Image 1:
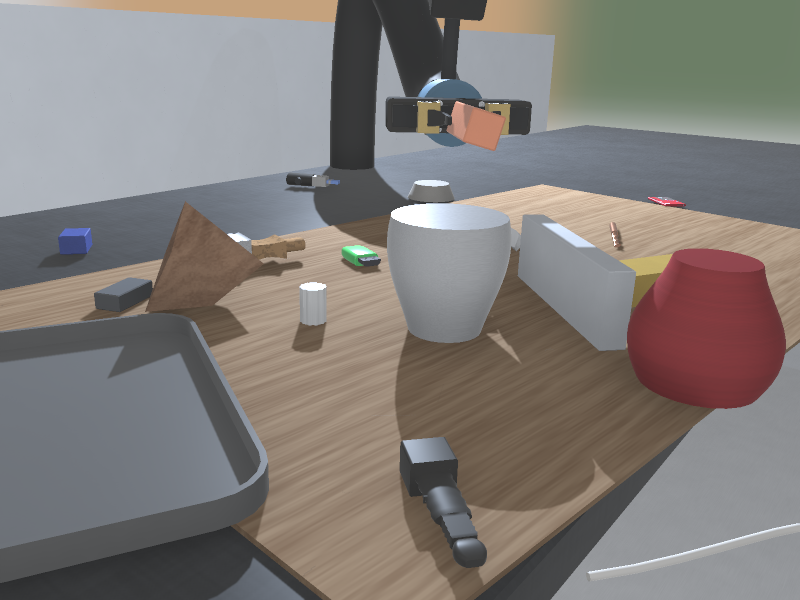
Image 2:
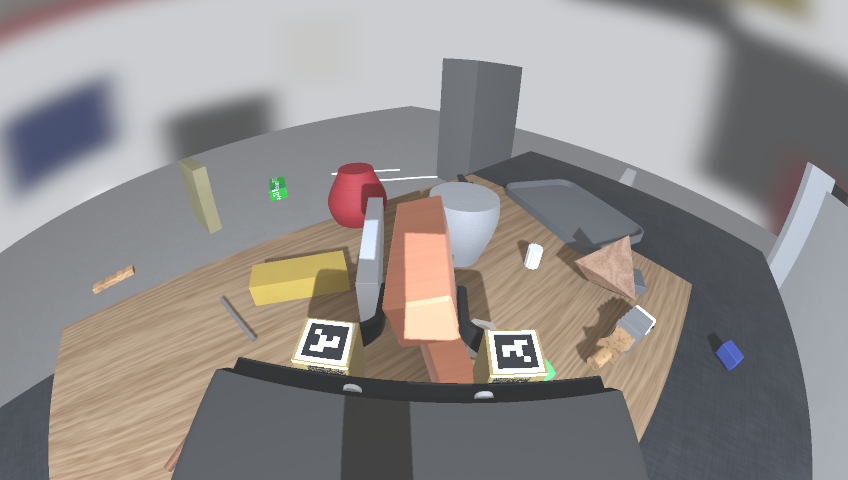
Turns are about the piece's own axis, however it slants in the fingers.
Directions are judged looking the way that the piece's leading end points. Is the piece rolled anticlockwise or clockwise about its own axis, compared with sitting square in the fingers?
anticlockwise
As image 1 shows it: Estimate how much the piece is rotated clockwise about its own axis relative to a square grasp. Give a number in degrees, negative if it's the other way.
15
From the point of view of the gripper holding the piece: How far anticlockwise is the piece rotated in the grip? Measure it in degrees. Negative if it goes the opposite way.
15
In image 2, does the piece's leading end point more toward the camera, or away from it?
away
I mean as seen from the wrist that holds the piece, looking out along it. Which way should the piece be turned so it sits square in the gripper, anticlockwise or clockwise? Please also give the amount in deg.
15° clockwise
